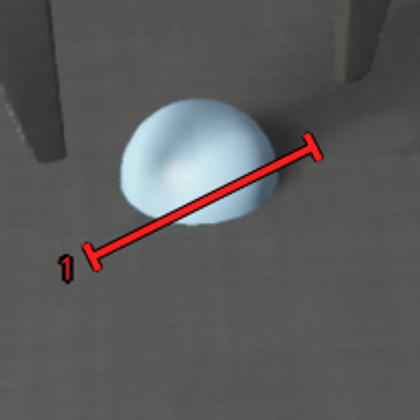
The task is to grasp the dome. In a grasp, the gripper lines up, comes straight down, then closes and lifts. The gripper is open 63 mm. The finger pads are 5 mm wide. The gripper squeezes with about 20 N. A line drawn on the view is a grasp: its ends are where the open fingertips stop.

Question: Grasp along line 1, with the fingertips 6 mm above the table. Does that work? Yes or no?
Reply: No
